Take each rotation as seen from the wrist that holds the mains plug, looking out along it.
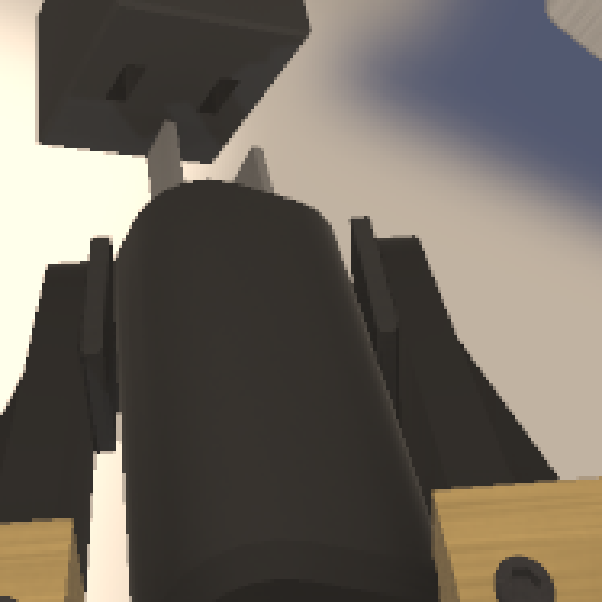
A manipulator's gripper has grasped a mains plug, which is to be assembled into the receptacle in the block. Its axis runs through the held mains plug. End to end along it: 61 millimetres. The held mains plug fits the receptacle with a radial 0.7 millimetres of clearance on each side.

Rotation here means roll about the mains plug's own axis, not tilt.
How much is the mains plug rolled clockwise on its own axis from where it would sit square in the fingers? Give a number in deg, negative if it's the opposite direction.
28

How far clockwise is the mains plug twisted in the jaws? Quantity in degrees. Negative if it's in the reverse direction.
28
